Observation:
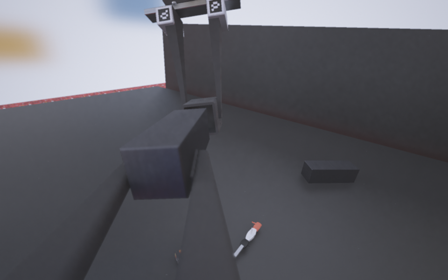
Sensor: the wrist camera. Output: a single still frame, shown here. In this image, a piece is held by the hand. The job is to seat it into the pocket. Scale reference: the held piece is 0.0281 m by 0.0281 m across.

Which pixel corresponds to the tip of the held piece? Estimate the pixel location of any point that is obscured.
[192, 124]
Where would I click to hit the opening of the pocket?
[200, 120]
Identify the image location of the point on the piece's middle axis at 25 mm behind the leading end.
[185, 133]
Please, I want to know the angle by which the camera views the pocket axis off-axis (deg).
19
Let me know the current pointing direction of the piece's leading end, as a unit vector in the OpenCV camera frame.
[0.06, -0.35, 0.94]
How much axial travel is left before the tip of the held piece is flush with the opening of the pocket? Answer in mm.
Can't tell exactly at this size: about 12 to 33 mm. A closer look would settle it.
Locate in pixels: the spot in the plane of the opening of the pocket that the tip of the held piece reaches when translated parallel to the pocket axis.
[199, 116]
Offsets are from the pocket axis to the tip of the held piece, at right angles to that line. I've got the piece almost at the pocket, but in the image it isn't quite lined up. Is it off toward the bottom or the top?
top
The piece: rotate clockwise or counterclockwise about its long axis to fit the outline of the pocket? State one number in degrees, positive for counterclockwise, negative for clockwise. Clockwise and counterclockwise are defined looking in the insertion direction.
2
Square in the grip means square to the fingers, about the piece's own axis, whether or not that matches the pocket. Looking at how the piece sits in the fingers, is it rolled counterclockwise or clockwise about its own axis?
Counterclockwise
